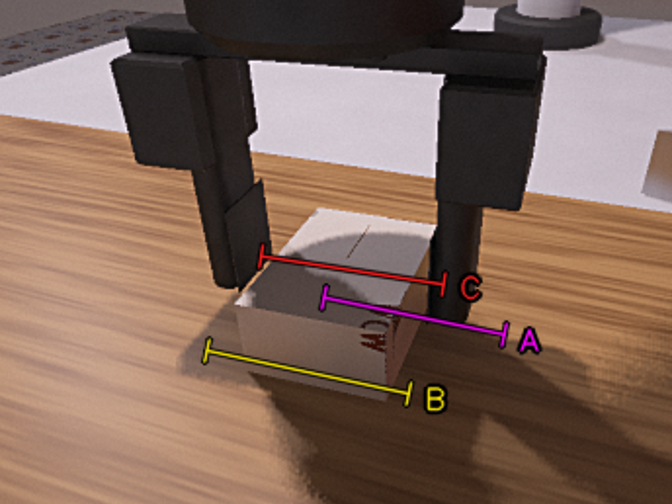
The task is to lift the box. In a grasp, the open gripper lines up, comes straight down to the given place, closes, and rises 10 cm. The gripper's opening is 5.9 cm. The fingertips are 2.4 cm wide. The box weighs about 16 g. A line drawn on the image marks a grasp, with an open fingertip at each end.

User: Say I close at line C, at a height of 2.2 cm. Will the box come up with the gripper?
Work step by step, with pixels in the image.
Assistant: Open fingertips: (261, 256) and (443, 284)
Way in: clear.
The fingers overlap it by 0.3 cm from their tips.
Width at the pads: 4.3 cm
Once gripped, the pads press on it head-on.
Weight: about 16 g
Center of mass: (348, 293), 0.0 cm horizontally from the middle of where it's gripped
The pads can hold that.
Answer: Yes
